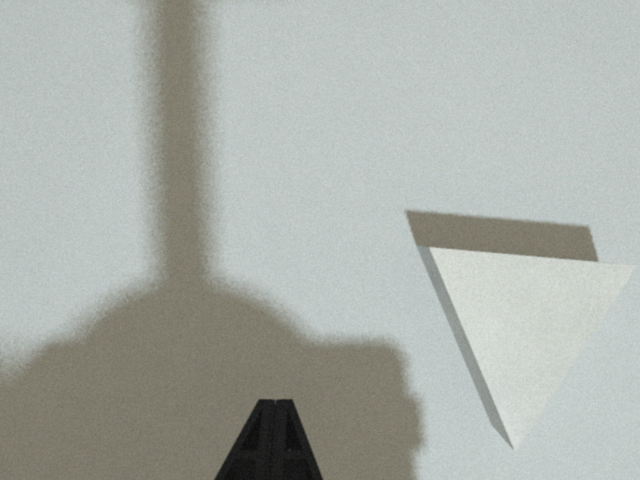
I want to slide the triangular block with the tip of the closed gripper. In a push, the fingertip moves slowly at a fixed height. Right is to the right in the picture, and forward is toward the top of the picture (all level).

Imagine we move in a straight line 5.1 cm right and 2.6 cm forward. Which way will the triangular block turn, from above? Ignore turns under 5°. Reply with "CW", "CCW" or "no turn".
CW

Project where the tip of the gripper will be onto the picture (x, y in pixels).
(493, 309)

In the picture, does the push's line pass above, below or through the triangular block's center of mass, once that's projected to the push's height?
Above it
